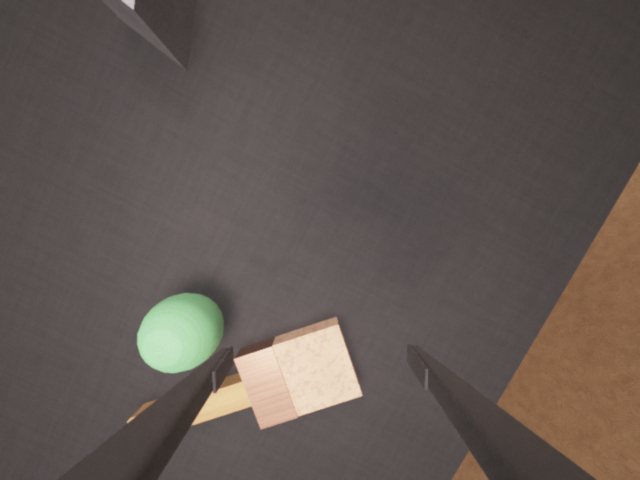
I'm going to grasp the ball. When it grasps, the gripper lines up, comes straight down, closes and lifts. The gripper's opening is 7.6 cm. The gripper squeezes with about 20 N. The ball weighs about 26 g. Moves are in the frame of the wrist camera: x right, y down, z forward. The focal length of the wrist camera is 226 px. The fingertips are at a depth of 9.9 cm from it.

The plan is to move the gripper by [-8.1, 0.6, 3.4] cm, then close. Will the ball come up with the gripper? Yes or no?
Yes

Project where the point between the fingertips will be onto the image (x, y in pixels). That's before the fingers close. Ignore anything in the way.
[182, 334]

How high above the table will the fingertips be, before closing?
2.4 cm

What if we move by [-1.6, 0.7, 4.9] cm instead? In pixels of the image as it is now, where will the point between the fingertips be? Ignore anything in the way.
[296, 326]

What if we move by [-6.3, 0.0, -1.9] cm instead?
[143, 380]

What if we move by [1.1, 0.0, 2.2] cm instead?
[339, 333]

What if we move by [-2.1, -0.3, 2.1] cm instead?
[281, 327]

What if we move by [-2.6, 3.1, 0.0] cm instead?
[261, 423]
